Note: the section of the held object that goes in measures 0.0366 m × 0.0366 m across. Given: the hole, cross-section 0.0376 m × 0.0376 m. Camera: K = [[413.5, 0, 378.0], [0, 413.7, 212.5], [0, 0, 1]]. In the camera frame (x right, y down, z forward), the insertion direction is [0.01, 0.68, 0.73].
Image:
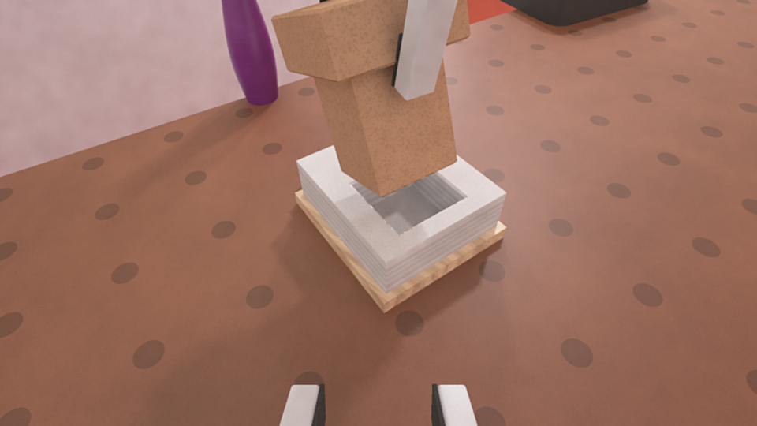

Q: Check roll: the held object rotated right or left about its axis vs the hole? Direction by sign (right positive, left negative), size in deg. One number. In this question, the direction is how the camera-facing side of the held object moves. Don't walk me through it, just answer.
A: -4
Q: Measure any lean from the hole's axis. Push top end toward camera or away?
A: toward
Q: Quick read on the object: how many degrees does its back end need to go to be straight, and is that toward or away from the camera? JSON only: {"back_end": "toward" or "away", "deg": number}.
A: {"back_end": "toward", "deg": 16}
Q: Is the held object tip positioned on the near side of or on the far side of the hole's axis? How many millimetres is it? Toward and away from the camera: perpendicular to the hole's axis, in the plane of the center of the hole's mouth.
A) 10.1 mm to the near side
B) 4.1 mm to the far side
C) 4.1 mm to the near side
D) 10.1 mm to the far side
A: C
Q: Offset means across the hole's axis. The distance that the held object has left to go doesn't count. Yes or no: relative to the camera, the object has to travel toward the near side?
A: No
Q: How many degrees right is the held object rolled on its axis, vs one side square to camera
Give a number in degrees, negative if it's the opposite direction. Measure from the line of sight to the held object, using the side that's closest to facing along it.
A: 26
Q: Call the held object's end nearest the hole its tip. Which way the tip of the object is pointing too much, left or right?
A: It points too much to the right.
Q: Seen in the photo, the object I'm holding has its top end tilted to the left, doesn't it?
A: Yes
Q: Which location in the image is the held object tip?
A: (397, 168)
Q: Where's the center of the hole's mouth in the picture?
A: (407, 190)
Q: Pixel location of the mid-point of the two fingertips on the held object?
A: (367, 38)
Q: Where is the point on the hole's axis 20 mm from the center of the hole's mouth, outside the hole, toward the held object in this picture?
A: (409, 156)
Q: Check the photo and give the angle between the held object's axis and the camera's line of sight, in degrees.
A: 66
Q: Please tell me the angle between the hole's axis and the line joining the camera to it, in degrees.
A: 46
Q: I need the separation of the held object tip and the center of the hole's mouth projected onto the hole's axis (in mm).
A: 16.3
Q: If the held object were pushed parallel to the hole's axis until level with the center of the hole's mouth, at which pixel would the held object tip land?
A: (396, 195)
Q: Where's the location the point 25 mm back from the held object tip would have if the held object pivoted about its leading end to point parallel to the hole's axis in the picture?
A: (398, 119)
